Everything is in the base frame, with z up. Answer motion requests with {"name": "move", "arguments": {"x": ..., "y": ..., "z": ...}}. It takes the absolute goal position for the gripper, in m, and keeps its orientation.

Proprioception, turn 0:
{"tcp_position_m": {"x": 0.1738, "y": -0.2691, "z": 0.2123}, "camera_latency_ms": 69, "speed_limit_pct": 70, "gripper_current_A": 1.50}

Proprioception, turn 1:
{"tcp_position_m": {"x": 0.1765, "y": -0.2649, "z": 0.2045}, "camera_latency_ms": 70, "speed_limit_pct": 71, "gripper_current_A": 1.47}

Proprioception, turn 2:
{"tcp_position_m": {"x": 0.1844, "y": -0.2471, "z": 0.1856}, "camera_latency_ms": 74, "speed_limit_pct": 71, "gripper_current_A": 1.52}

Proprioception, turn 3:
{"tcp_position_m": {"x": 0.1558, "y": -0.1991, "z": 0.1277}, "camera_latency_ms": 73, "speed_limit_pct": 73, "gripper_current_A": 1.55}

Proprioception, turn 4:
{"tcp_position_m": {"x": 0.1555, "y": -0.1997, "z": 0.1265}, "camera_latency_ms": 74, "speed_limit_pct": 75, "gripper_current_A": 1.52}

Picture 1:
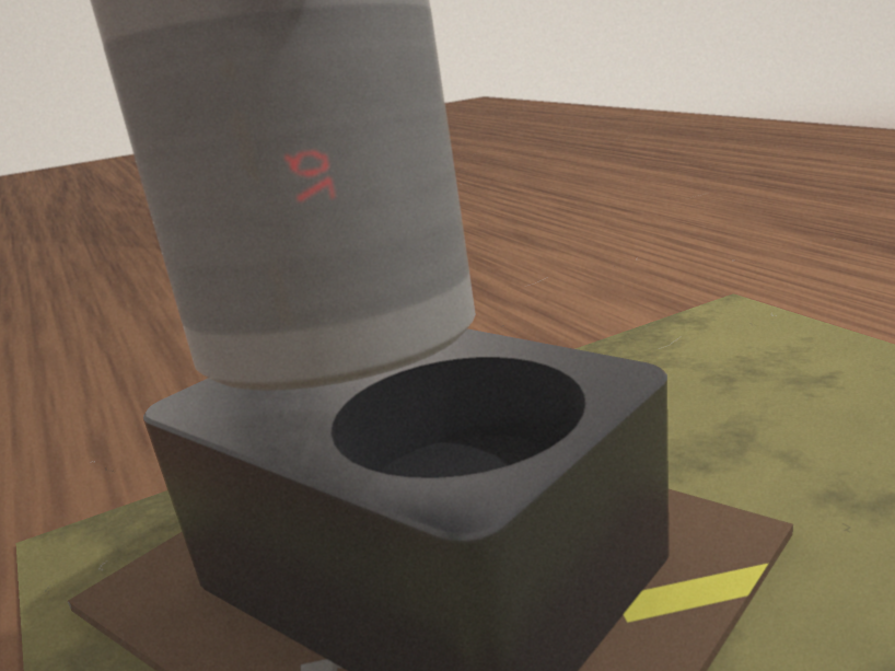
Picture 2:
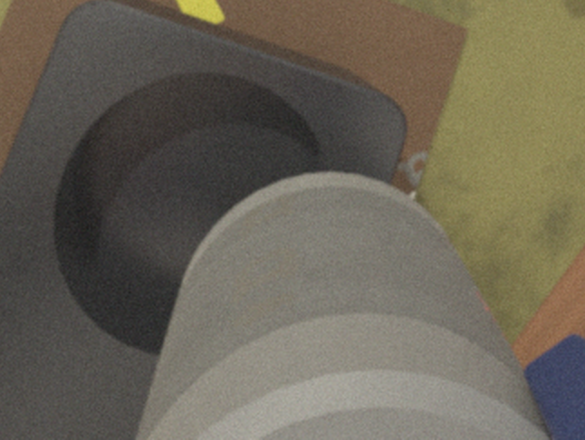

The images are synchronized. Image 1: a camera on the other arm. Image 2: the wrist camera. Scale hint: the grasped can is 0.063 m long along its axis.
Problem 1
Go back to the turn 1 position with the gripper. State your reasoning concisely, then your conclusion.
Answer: Now at {"x": 0.1555, "y": -0.1997, "z": 0.1265}
Move by {"x": 0.0210, "y": -0.0652, "z": 0.0780}
x: 0.1555 + 0.0210 = 0.1765
y: -0.1997 - 0.0652 = -0.2649
z: 0.1265 + 0.0780 = 0.2045
Answer: {"name": "move", "arguments": {"x": 0.1765, "y": -0.2649, "z": 0.2045}}
